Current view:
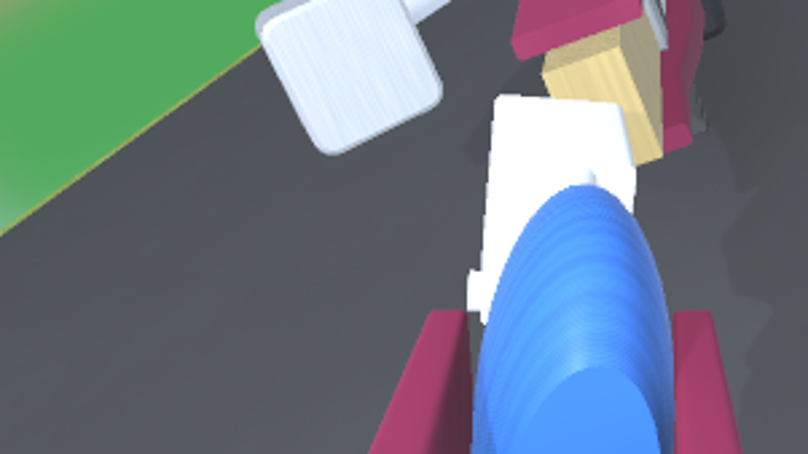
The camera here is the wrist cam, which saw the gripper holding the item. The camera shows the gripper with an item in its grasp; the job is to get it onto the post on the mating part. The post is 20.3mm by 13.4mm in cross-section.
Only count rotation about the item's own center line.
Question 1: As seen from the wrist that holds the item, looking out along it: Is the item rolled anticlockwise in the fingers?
No
